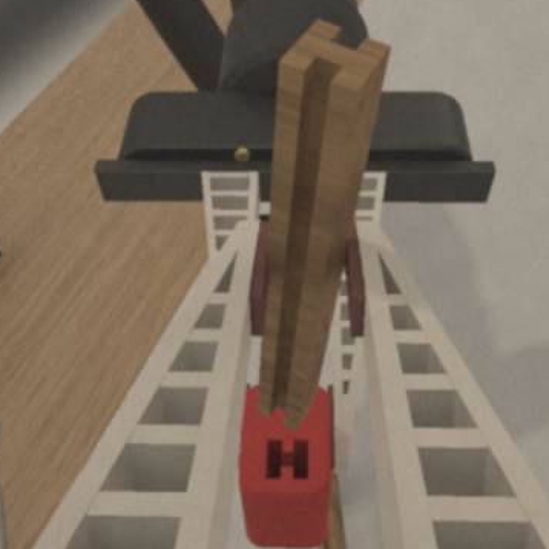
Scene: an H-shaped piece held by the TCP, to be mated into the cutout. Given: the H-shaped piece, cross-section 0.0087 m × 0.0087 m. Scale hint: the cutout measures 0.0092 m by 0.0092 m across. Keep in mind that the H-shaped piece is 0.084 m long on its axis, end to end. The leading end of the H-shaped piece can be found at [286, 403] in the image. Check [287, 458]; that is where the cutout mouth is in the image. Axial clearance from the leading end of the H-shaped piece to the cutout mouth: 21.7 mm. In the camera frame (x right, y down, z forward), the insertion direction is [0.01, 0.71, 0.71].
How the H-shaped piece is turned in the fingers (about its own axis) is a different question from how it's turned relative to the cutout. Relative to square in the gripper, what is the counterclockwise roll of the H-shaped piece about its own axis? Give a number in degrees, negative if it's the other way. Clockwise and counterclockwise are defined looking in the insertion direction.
-27
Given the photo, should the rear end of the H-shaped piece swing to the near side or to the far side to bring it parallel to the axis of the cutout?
far side
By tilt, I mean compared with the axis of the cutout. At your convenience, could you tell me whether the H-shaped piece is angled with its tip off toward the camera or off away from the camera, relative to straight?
Away
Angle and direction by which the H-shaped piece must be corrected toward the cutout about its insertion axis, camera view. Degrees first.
27° counterclockwise
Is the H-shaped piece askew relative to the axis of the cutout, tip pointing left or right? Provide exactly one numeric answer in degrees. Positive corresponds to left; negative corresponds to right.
4
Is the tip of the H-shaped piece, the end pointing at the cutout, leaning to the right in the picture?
No
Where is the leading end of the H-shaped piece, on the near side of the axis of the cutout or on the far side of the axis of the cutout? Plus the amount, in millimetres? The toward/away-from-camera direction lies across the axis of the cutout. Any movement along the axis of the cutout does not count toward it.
far side, 0.3 mm
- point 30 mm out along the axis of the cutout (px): [284, 381]
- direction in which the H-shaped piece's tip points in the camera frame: [-0.07, 0.62, 0.78]
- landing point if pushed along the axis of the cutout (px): [288, 457]
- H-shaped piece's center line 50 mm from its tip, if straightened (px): [280, 219]
